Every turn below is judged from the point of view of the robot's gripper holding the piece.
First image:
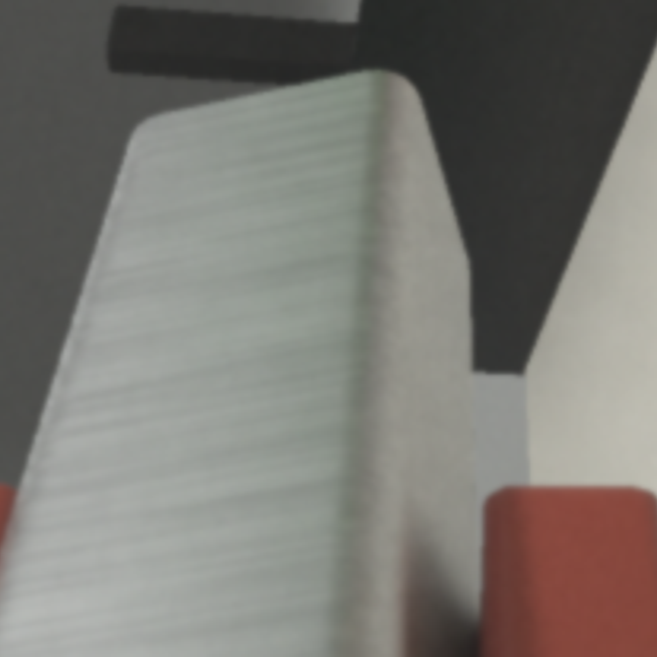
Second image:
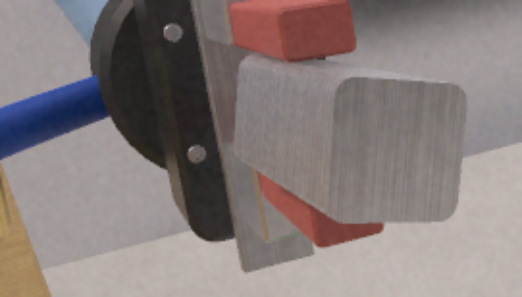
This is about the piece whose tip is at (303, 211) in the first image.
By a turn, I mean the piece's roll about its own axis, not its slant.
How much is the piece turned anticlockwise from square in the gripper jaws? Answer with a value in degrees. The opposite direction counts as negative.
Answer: 14.2
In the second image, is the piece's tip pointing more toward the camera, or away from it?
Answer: toward
